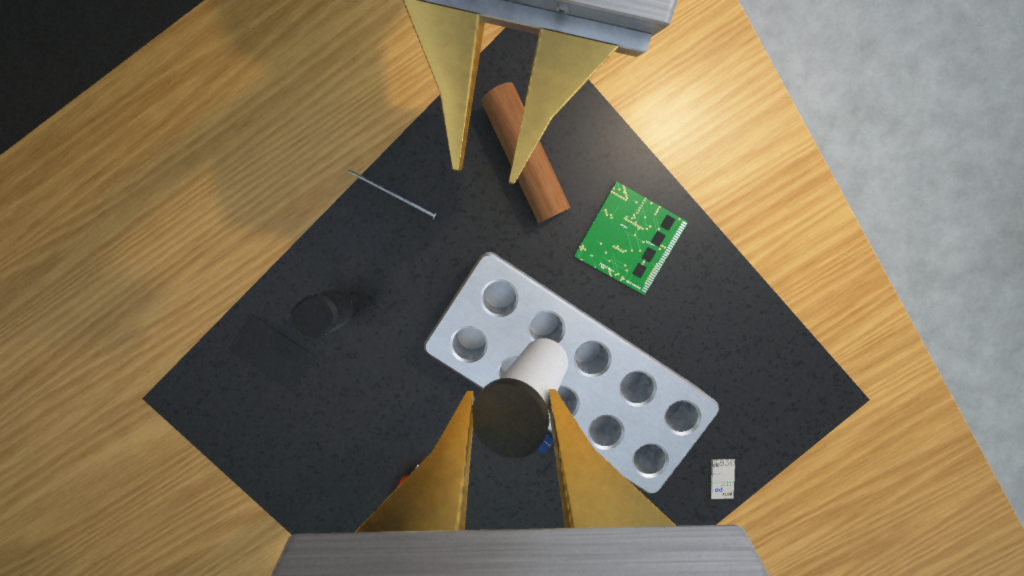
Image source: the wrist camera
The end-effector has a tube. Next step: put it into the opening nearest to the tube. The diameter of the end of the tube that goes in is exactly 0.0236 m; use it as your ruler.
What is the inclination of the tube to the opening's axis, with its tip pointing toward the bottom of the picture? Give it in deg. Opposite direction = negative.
-2
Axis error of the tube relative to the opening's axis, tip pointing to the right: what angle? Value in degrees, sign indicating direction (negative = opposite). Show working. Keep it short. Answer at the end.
Tip at (545, 359)
50 mm back along its center line: (518, 403)
If it were straight, that would be at (558, 400)
The difference has a component of 39.4 px to the left
At about 2.57 px/mm, that's 39.4 / 2.57 = 15.3 mm
Its tail end leans asin(15.3 / 50) = 18° that way, so its tip points to the right
Final answer: 18
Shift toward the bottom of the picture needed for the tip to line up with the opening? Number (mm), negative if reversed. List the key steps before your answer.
Tip at (545, 359), opening at (546, 328)
Gap along the axis ≈ 78.3 mm
Pushed straight in, it lands at (534, 325)
Its miss has a component of 3.2 px toward the top of the picture
Scale that way ≈ 1.36 px/mm
Offset = 3.2 / 1.36 = 2.4 mm
Final answer: 2.4
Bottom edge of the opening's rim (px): (546, 345)
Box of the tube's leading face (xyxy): [525, 340, 565, 379]
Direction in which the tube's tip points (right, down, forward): [0.31, -0.15, 0.94]
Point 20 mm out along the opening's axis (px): (549, 335)
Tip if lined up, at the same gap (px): (562, 364)
